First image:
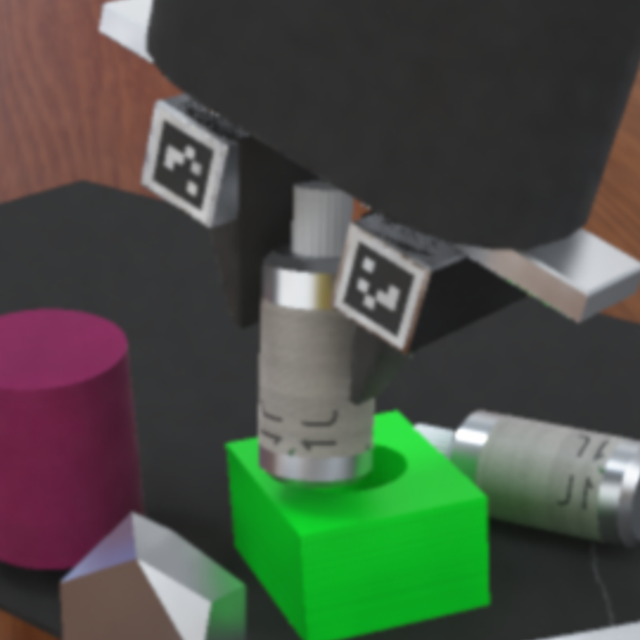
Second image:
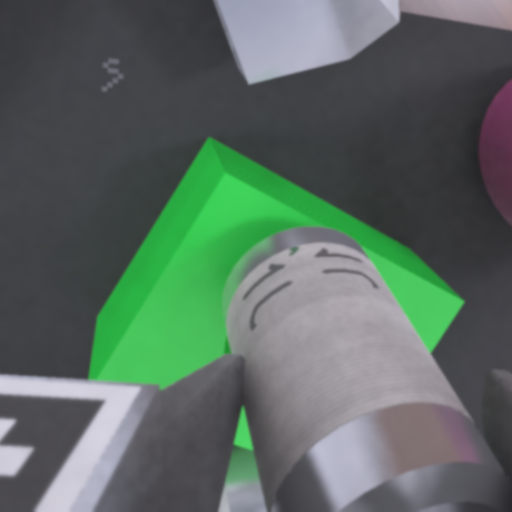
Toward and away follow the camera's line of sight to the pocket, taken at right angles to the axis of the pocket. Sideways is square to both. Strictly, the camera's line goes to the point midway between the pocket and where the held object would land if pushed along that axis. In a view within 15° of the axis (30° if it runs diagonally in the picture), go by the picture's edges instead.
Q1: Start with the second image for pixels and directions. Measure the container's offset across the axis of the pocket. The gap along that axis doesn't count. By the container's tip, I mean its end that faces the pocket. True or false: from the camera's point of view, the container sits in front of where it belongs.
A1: True
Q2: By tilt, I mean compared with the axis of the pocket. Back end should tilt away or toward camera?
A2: toward
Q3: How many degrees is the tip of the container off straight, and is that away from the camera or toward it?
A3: 9°, toward the camera
